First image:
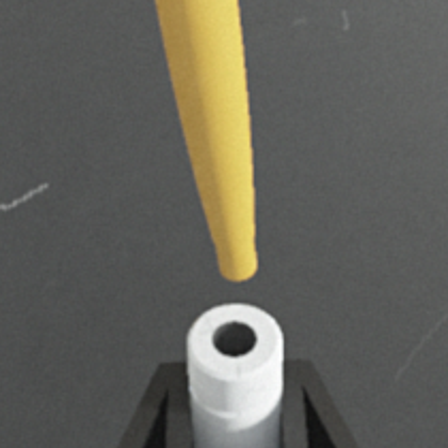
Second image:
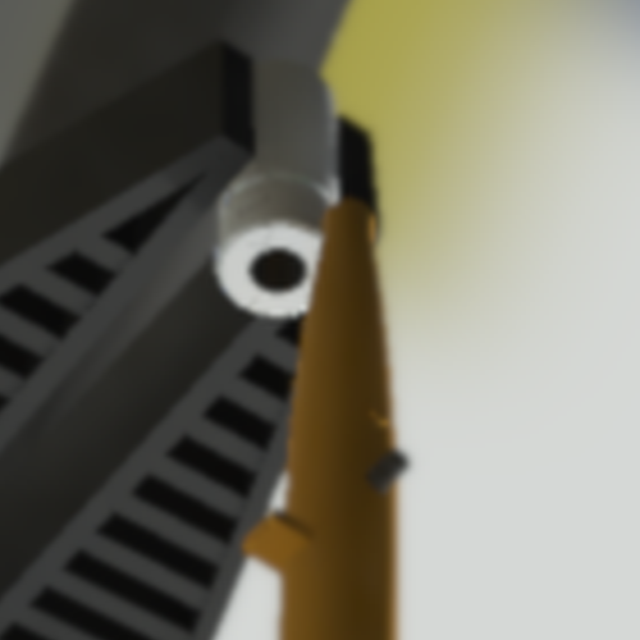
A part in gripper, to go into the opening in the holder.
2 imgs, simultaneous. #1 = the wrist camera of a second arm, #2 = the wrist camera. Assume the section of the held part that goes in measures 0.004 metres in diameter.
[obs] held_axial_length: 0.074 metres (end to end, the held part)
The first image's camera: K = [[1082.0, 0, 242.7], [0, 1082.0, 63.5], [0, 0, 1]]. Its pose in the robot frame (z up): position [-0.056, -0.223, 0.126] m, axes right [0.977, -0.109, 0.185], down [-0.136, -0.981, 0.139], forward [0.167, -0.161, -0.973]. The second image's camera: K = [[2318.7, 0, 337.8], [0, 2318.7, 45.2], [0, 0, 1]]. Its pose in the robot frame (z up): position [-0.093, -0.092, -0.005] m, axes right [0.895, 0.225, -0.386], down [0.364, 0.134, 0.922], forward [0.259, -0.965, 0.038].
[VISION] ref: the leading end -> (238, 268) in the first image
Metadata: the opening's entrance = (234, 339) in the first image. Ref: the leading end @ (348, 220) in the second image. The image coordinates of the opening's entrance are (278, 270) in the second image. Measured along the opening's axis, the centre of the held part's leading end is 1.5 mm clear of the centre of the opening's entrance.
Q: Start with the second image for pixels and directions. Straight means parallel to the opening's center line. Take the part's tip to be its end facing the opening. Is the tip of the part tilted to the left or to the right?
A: The tip is tilted to the right.
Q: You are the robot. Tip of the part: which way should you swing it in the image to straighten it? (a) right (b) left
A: b
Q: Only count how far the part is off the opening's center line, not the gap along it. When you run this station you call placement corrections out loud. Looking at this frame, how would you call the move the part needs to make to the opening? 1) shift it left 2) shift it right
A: 1
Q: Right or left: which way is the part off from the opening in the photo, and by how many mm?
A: Right, 5.6 mm
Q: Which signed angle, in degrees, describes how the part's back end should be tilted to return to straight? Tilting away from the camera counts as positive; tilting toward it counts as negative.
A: +7°
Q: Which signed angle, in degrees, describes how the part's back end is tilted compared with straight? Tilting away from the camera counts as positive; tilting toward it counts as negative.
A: -7°
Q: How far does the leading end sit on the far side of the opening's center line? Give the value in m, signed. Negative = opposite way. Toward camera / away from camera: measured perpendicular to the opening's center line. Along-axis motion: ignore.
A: -0.0063
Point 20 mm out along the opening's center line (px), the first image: (231, 199)
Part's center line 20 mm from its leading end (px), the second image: (344, 365)
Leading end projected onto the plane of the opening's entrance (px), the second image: (348, 208)
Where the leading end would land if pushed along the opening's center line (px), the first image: (238, 277)
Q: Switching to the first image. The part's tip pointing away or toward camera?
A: toward
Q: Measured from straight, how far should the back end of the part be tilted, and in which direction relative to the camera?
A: 5°, toward the camera
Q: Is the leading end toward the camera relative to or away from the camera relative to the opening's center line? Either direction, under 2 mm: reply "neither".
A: Away
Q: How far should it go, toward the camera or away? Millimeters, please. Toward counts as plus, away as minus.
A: +8.4 mm
